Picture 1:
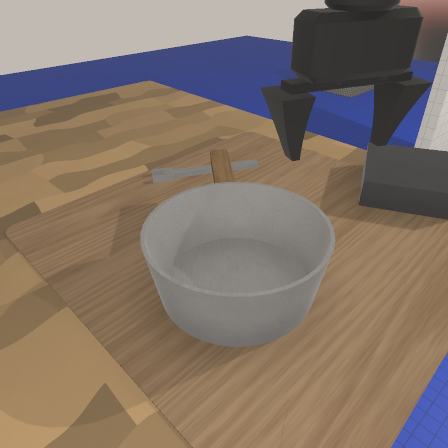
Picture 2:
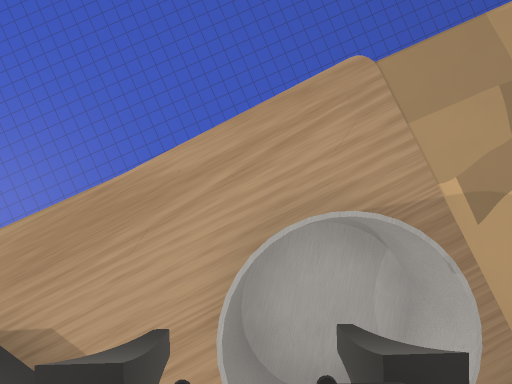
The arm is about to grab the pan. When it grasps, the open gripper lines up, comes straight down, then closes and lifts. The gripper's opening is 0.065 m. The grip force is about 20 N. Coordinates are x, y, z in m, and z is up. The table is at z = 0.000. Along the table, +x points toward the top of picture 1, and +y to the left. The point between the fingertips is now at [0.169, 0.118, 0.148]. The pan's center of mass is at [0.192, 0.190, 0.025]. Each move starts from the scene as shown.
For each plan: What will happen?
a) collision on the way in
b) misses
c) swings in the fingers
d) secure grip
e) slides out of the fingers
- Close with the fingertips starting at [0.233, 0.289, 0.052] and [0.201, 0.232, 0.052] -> c
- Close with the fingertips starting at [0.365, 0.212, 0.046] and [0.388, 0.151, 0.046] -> a
